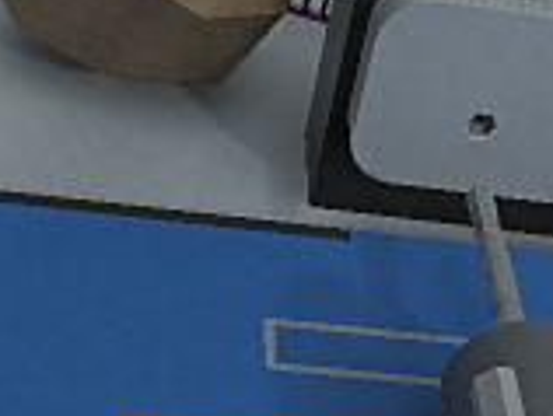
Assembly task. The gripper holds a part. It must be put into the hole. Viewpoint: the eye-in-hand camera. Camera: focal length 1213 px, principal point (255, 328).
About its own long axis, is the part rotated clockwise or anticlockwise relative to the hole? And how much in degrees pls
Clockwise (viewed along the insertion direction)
Hard to tell from this view: probably between 1.0° clockwise and 38.0° anticlockwise. I'd look again from closer, or from another side.
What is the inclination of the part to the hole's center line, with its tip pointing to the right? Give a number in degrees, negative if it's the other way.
0.0
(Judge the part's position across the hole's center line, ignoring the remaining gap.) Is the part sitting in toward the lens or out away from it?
in
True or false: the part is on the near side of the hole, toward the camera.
True
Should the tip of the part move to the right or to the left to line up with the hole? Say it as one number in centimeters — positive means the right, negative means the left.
0.25
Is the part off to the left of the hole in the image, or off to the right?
It's off to the left.
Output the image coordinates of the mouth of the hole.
(481, 126)
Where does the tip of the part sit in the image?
(479, 193)
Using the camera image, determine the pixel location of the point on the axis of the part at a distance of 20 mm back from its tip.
(501, 288)
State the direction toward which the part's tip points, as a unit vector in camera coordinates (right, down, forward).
[0.00, -0.67, 0.74]
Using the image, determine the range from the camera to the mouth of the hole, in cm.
18.4 cm
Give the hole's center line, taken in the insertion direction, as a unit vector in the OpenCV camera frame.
[0.00, -0.67, 0.74]
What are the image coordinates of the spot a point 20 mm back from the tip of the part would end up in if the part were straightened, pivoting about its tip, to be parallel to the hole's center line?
(501, 288)
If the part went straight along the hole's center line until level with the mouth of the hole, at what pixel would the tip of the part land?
(462, 122)
